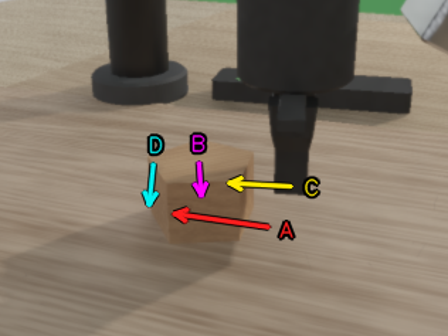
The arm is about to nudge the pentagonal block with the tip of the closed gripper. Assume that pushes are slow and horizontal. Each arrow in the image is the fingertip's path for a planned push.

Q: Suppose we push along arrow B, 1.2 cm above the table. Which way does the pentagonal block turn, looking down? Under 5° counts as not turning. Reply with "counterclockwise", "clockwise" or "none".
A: none
